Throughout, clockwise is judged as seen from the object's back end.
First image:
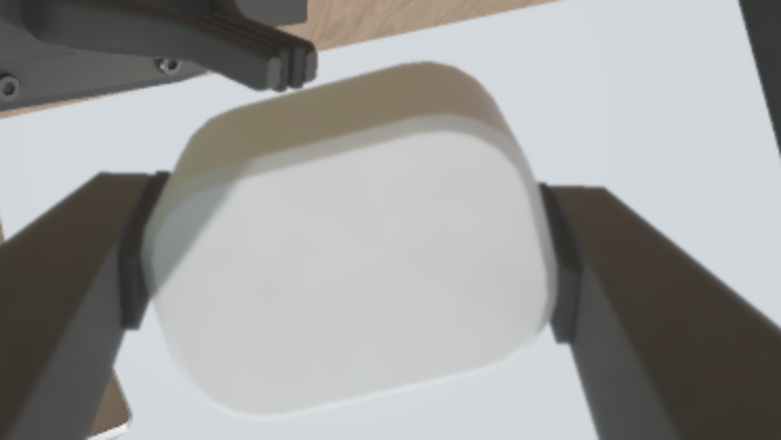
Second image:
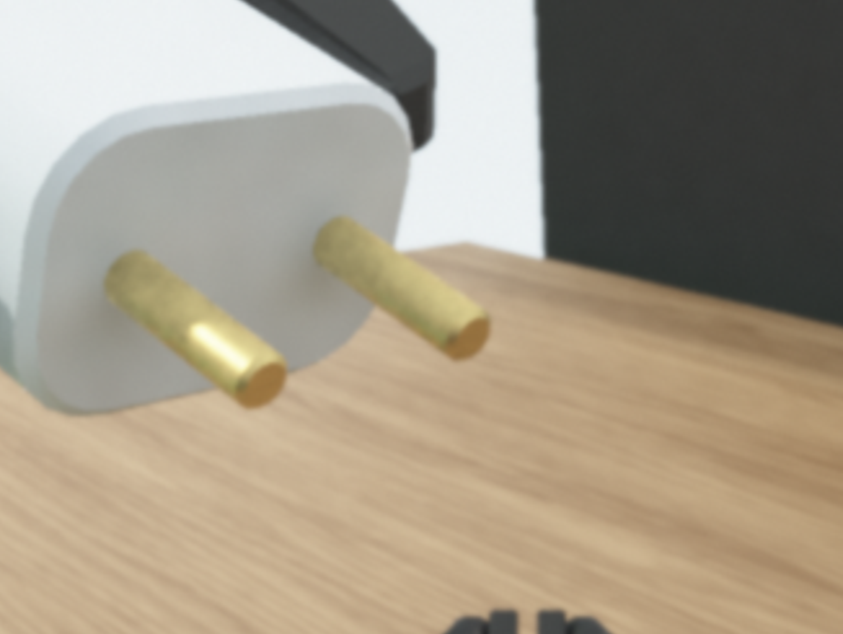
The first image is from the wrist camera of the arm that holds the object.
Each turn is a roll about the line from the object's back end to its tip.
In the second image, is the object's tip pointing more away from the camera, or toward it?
Toward
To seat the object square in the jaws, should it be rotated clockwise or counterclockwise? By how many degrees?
Clockwise, 16°
